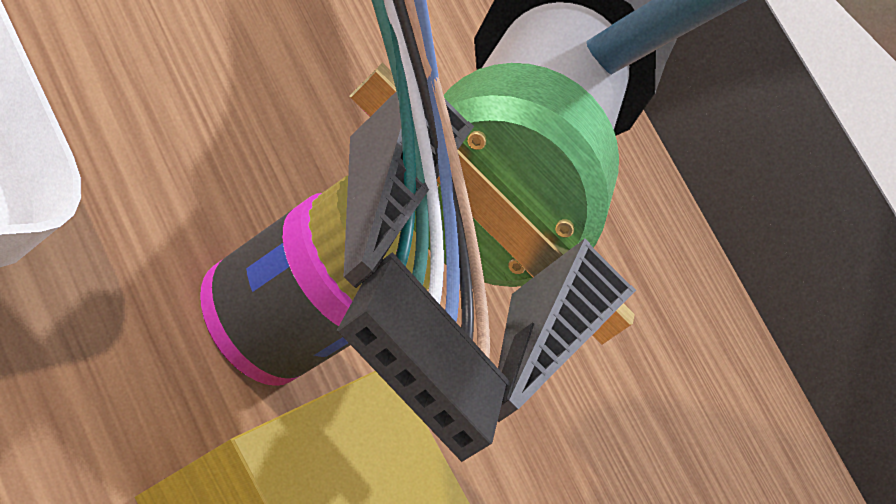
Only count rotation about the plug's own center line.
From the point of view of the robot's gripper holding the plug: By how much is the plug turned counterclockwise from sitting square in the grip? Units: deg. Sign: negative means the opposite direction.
4.8
